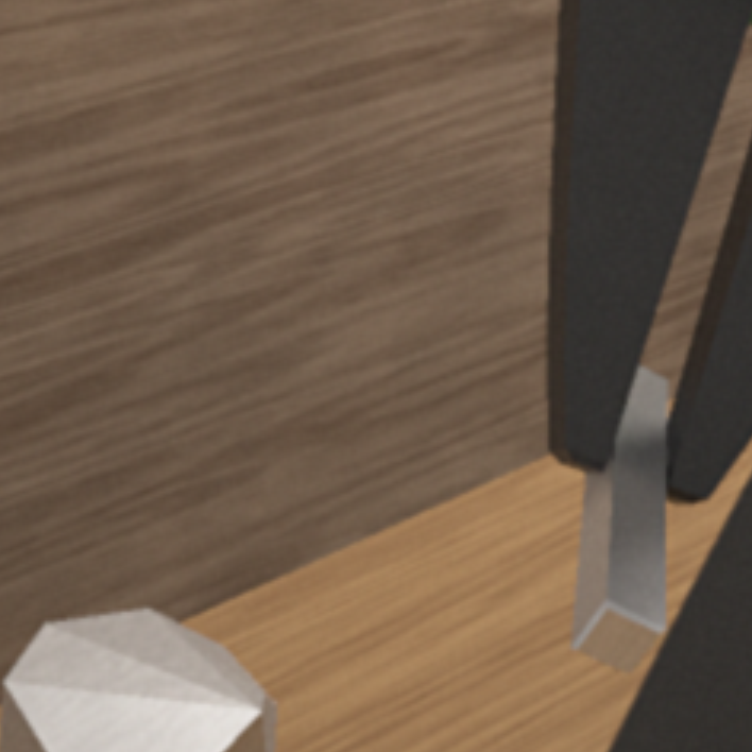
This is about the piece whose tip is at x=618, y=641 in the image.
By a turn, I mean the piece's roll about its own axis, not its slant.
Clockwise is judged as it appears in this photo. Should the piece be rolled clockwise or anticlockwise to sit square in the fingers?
anticlockwise
